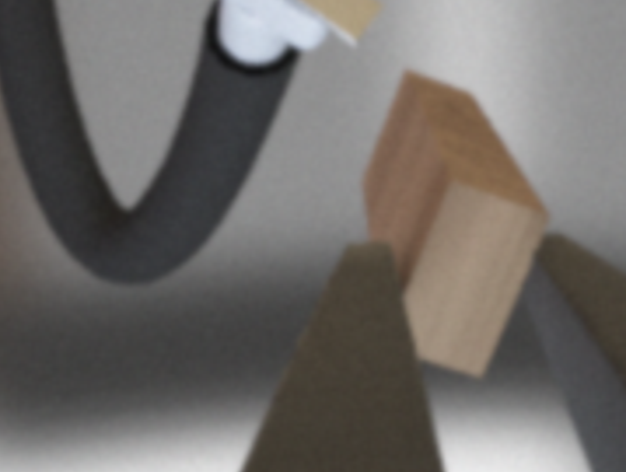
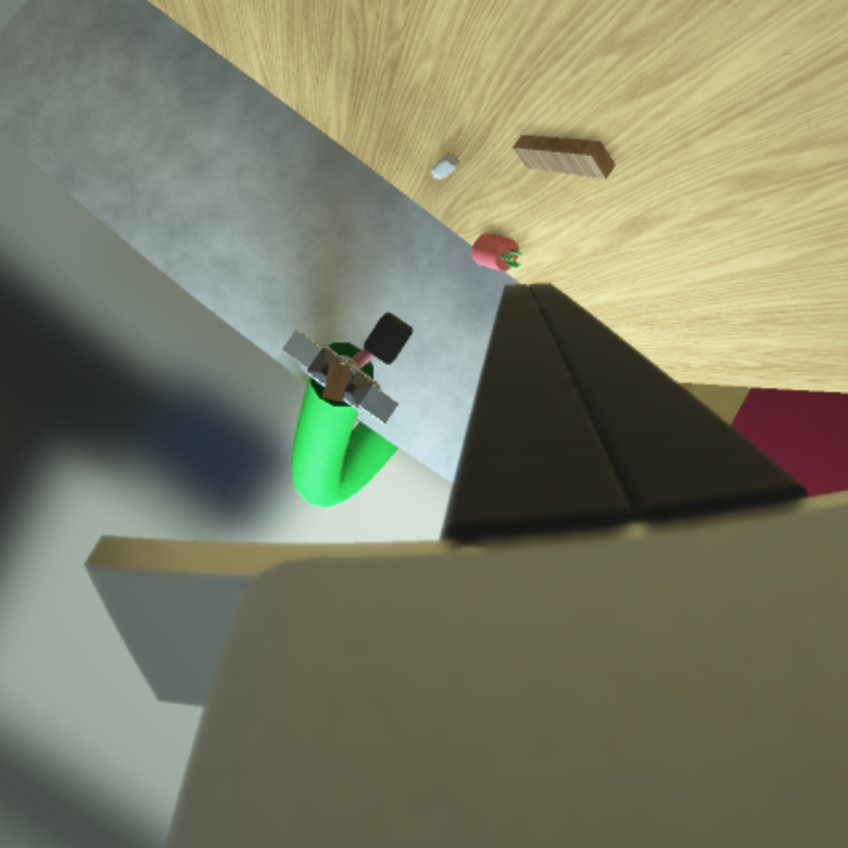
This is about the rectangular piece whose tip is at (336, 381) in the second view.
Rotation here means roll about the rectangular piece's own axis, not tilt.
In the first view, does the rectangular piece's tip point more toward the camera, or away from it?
Away

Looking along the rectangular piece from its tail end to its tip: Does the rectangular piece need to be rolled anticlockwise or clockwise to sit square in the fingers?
Anticlockwise
